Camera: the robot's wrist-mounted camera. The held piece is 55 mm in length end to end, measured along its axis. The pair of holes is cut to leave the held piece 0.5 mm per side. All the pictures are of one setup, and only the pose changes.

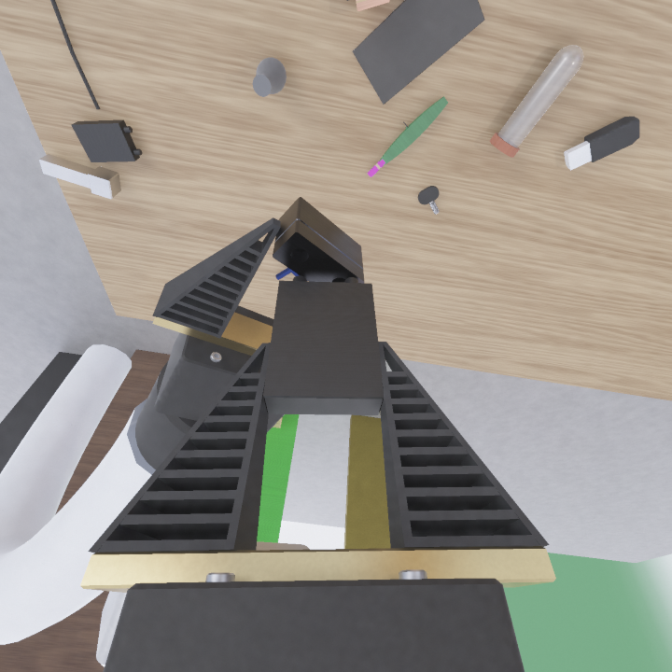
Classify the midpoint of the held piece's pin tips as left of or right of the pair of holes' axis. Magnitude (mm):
2 mm right
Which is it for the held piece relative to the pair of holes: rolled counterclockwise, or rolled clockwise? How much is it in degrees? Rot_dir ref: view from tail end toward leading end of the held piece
41° counterclockwise
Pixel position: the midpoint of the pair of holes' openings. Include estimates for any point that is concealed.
(320, 270)
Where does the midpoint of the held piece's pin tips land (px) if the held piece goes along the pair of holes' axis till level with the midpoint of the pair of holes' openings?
(325, 279)
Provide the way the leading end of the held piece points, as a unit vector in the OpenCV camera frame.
[-0.01, -0.78, 0.63]

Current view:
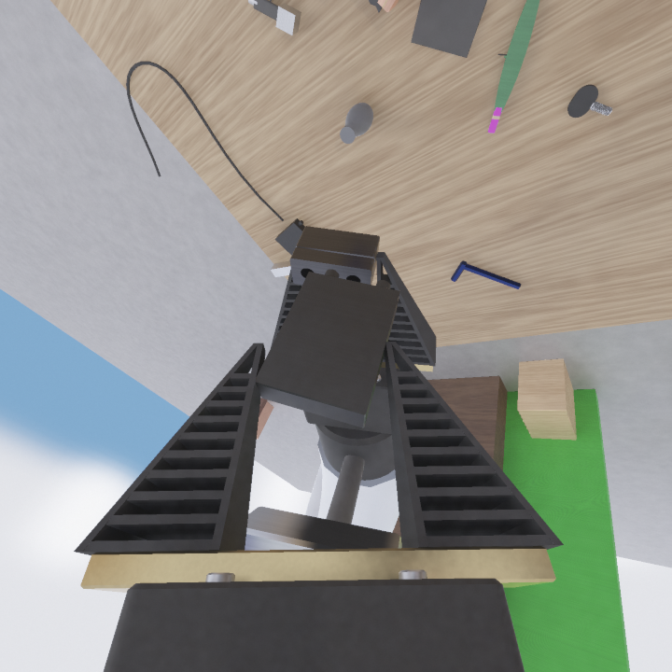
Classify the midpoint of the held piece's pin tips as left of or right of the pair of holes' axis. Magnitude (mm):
11 mm right
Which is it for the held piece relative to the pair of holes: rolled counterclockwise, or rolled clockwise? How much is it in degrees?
0°
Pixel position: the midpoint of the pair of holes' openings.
(330, 277)
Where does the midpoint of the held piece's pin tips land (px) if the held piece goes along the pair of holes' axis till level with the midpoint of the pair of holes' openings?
(362, 262)
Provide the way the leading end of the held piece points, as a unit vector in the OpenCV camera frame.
[0.30, -0.79, 0.54]

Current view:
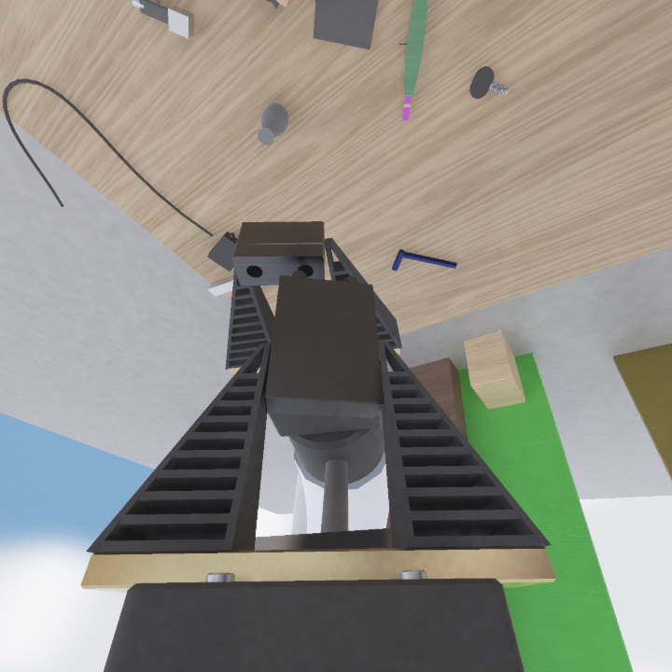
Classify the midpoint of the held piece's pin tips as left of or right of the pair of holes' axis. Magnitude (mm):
18 mm right
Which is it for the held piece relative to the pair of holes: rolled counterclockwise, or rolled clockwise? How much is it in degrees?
9° clockwise
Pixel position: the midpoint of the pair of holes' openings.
(280, 271)
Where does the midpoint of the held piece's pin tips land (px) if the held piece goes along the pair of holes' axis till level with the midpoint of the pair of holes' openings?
(325, 269)
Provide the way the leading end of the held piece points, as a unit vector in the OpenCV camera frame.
[-0.01, -0.81, 0.58]

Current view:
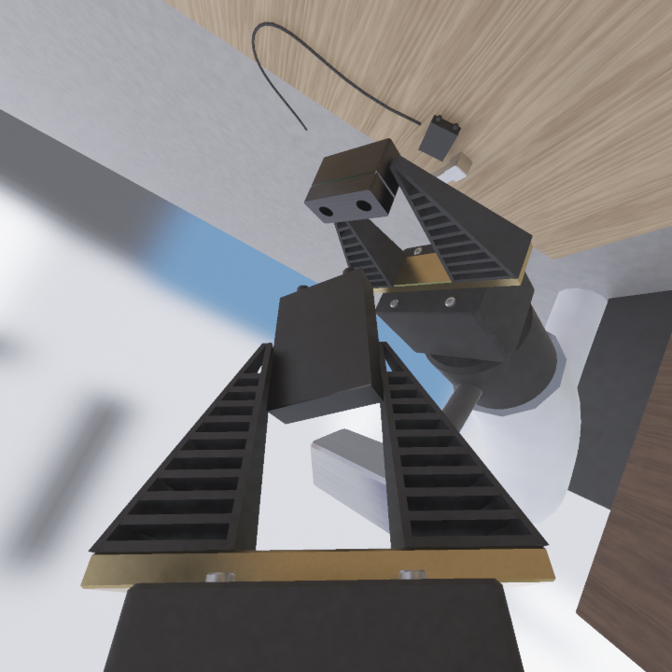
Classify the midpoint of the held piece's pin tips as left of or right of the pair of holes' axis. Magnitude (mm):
4 mm right
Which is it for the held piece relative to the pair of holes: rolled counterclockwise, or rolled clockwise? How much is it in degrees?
8° clockwise
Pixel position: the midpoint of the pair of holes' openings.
(344, 208)
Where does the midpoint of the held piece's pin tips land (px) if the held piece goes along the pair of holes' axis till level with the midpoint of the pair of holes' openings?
(352, 216)
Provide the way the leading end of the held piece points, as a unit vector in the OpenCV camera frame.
[-0.01, -0.78, 0.63]

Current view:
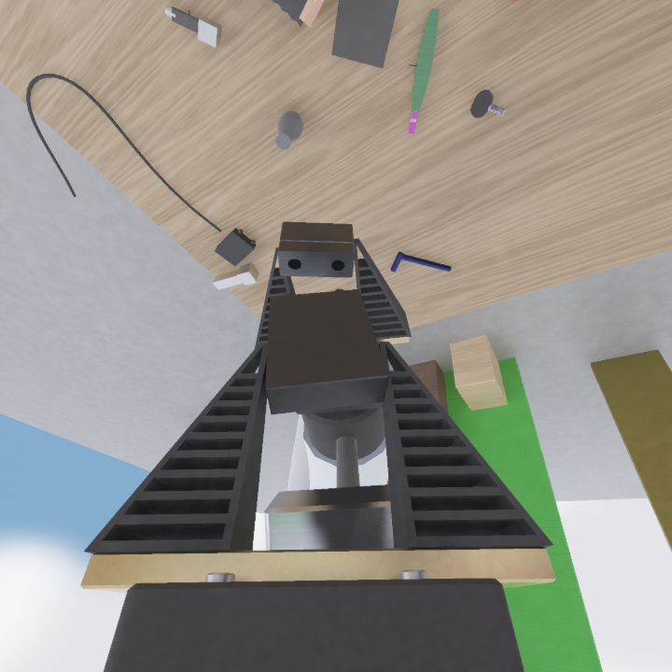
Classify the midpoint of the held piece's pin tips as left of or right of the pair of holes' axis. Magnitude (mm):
0 mm
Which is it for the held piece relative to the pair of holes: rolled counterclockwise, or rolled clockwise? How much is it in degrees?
3° counterclockwise
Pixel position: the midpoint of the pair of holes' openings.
(316, 264)
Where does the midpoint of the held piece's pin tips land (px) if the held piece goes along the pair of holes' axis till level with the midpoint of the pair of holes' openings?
(316, 254)
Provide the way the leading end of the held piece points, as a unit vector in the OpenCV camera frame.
[-0.13, -0.61, 0.78]

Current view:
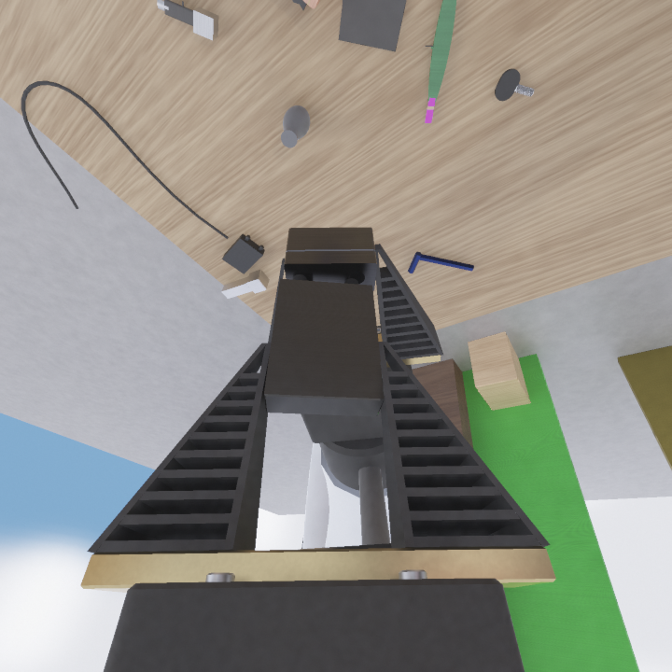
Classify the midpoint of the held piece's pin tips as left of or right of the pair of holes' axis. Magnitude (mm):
2 mm left
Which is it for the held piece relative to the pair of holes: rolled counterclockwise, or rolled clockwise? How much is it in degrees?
6° clockwise
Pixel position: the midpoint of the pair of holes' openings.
(330, 278)
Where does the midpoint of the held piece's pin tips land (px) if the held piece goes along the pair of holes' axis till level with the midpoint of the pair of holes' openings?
(325, 280)
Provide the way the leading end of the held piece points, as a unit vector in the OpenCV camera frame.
[-0.01, -0.78, 0.63]

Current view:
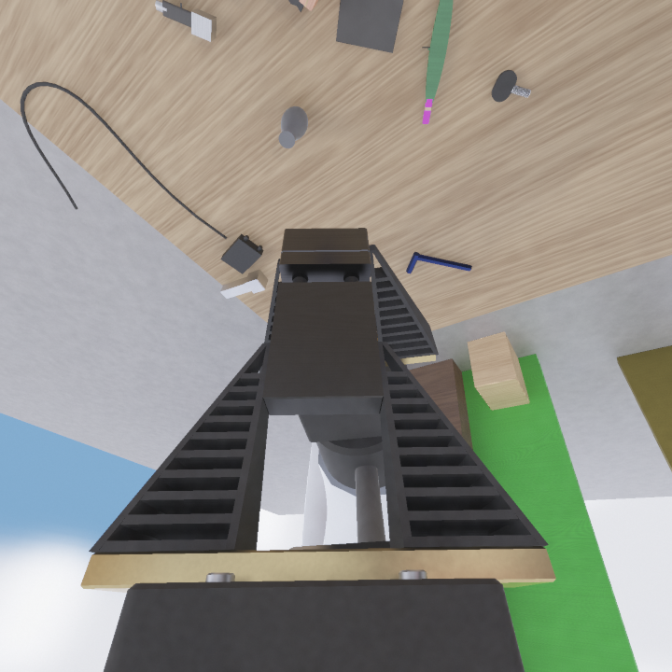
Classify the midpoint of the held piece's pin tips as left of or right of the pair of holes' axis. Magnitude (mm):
0 mm
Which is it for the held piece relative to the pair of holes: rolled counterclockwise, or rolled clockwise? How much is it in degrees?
0°
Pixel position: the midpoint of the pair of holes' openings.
(325, 278)
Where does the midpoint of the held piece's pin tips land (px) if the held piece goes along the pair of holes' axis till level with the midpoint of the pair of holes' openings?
(325, 278)
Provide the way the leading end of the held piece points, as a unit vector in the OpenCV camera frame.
[-0.01, -0.78, 0.63]

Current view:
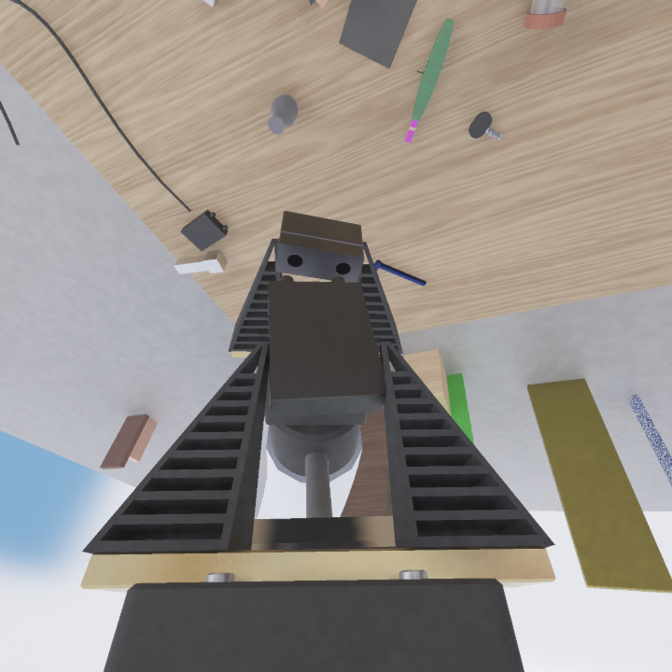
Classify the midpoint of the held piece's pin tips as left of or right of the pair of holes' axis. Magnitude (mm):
3 mm left
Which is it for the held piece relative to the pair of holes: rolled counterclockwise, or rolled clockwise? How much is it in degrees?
4° counterclockwise
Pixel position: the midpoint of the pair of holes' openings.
(319, 264)
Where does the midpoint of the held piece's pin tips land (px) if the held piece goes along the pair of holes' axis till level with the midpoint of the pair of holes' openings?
(313, 262)
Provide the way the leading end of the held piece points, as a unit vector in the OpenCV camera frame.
[-0.14, -0.78, 0.61]
